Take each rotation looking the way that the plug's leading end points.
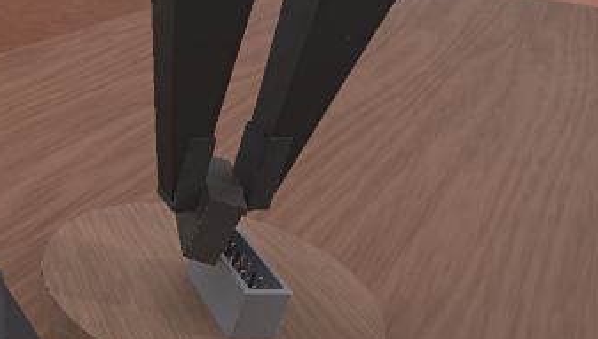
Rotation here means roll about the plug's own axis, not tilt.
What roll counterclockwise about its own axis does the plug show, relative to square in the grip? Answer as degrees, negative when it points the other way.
-19
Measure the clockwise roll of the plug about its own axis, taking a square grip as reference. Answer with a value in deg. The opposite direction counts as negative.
19
